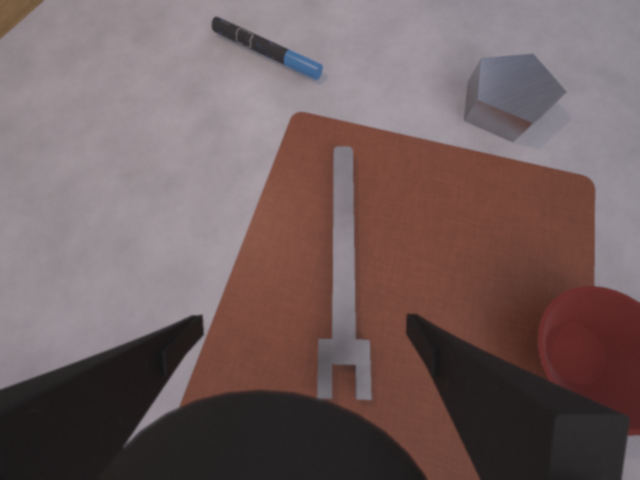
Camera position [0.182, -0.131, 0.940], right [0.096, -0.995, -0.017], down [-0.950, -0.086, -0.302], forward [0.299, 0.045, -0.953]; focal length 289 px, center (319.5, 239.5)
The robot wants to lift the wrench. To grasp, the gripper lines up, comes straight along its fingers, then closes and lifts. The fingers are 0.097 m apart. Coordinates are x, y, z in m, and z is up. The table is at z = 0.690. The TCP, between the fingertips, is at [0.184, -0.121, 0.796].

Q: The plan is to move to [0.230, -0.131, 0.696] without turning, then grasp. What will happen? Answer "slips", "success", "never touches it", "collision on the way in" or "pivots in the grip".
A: success

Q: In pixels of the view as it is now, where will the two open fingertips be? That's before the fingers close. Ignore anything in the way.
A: [273, 273] and [386, 272]

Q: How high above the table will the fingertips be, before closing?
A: 0.006 m
